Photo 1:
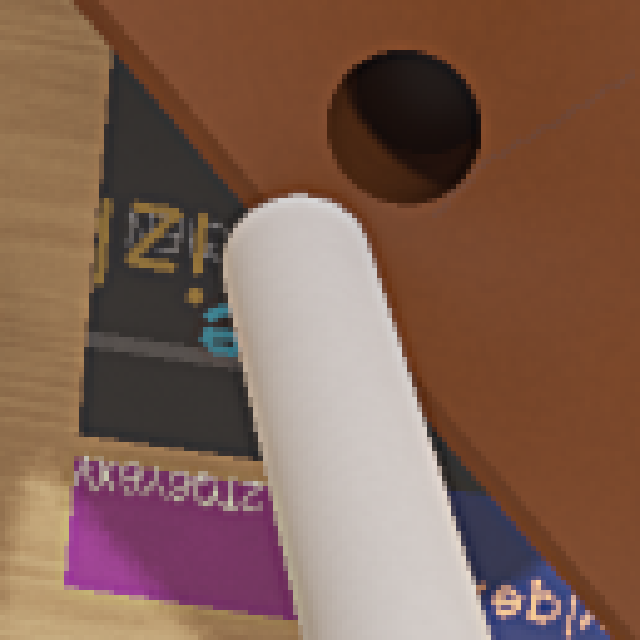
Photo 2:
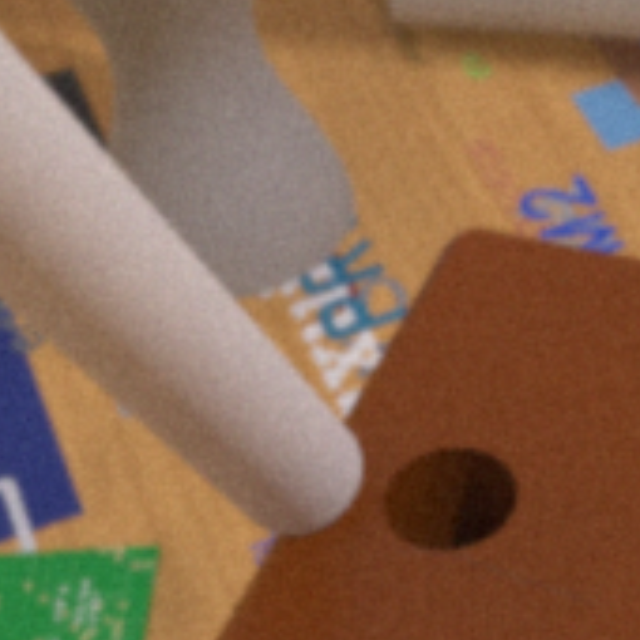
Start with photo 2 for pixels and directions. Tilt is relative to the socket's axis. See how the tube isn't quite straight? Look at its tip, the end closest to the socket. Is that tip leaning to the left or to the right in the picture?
Right

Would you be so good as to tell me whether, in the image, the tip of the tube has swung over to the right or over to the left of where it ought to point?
It has swung 12° over to the right.

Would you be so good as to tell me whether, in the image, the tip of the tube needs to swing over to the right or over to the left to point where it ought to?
It needs to swing 12° over to the left.

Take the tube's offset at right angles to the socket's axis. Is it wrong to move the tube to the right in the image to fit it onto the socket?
No

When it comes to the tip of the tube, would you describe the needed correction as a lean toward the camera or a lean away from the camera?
Toward

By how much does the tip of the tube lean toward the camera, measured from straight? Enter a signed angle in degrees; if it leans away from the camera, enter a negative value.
-18°

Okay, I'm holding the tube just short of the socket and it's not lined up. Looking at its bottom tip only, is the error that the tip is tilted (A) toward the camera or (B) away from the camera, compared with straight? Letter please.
B

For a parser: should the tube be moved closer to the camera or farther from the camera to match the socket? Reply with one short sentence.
It should be moved closer to the camera.

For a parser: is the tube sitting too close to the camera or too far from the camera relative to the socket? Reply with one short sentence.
It is too far from the camera.

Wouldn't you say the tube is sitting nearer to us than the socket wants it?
No
